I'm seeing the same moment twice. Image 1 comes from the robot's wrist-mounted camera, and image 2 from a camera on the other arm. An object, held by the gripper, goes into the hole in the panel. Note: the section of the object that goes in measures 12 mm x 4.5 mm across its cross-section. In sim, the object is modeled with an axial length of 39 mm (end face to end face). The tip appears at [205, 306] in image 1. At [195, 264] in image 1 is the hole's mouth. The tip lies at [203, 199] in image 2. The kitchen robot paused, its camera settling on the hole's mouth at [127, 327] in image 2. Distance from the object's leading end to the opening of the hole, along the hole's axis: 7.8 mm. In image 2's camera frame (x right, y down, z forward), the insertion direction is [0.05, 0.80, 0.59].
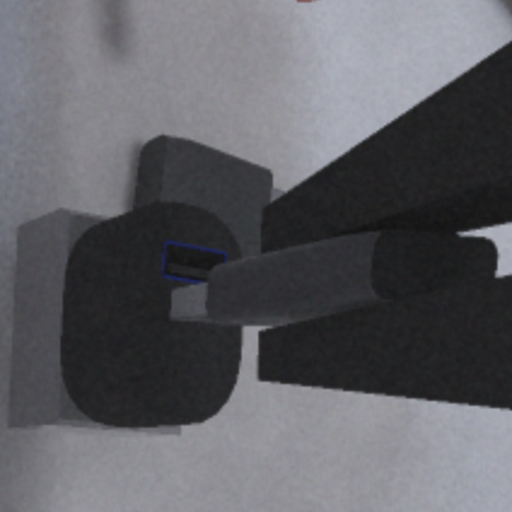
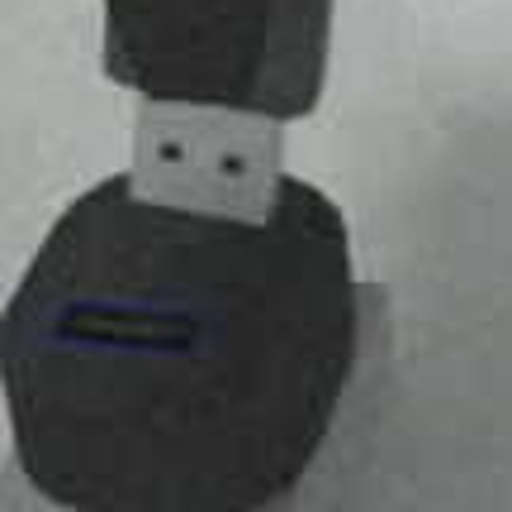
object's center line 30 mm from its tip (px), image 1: [368, 279]
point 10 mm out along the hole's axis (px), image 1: [246, 250]
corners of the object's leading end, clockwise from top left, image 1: [171, 288], [242, 292], [239, 323], [169, 320]
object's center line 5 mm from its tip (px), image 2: [208, 151]
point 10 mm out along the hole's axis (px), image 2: [111, 234]
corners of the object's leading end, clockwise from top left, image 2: [143, 171], [278, 199], [266, 229], [128, 200]
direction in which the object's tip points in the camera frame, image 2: [-0.13, 0.82, 0.56]
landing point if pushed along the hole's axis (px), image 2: [213, 271]
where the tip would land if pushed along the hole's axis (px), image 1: [167, 314]
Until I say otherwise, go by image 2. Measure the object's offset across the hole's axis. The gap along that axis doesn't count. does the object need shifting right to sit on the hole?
no
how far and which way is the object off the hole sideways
8.0 mm right
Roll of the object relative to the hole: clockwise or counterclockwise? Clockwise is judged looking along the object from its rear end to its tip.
counterclockwise
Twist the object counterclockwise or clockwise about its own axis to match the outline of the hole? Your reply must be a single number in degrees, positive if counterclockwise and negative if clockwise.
-2.9
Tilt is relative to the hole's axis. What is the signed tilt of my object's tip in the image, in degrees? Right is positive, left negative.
-10.4°
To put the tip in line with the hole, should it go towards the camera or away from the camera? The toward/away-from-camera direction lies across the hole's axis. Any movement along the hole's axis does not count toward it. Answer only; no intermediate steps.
towards
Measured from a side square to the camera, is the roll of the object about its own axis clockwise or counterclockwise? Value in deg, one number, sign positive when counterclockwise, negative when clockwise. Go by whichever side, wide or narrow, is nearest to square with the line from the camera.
-12.1
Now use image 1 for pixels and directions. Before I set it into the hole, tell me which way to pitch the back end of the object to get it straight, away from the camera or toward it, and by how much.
Away from the camera by 10.3°
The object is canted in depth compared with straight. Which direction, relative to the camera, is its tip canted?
Away from the camera
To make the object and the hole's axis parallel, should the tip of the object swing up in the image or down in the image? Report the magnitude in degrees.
down, 1.4°
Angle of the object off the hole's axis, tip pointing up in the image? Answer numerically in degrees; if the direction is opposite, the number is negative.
1.4
